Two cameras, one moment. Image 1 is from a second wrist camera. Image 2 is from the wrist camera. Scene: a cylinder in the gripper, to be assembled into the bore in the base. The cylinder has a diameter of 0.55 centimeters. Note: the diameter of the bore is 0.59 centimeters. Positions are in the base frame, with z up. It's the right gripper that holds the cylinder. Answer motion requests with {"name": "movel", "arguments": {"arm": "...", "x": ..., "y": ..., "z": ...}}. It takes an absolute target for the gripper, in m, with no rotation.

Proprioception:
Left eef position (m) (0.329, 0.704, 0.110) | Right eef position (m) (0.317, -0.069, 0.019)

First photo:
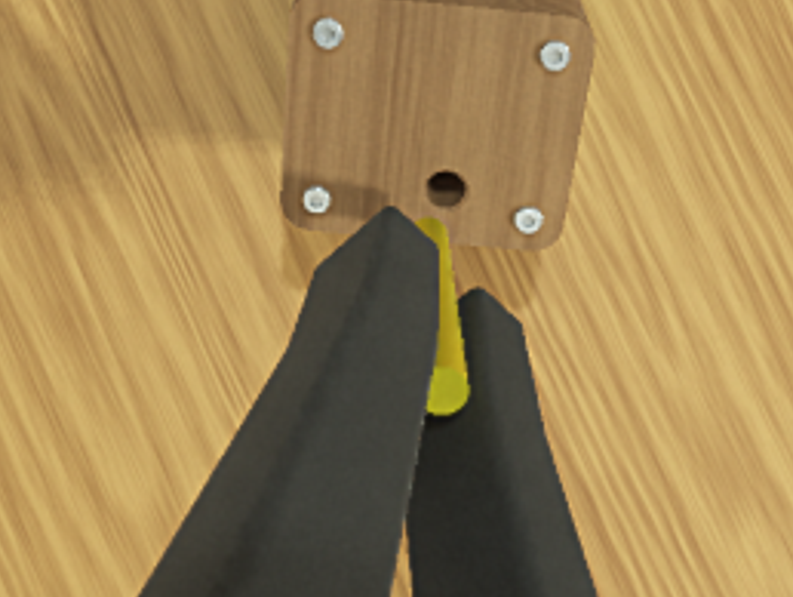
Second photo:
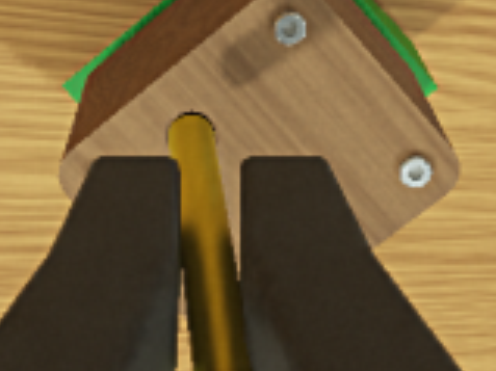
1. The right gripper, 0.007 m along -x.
{"name": "movel", "arguments": {"arm": "right", "x": 0.310, "y": -0.069, "z": 0.019}}
